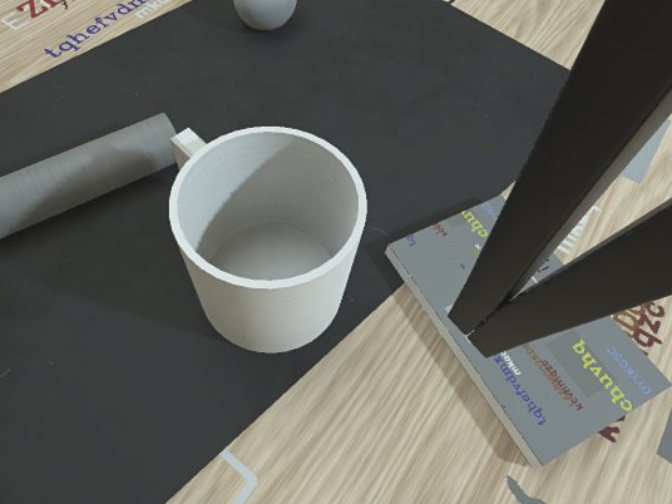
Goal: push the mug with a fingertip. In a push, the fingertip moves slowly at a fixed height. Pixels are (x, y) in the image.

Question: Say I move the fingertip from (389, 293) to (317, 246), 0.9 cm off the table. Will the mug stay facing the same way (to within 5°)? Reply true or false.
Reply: false
